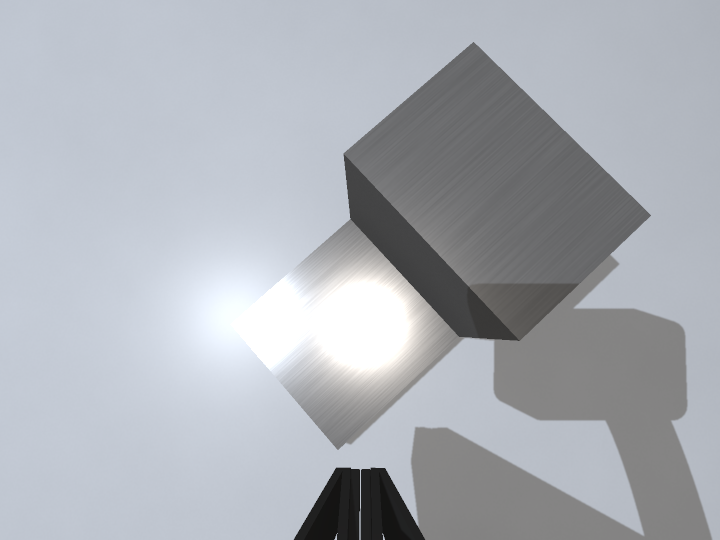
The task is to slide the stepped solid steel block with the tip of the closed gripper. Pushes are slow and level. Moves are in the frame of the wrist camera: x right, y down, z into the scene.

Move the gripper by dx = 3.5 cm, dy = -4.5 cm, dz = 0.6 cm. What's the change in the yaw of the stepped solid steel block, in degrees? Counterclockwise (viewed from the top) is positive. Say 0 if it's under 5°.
21

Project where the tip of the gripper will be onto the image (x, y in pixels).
(522, 272)
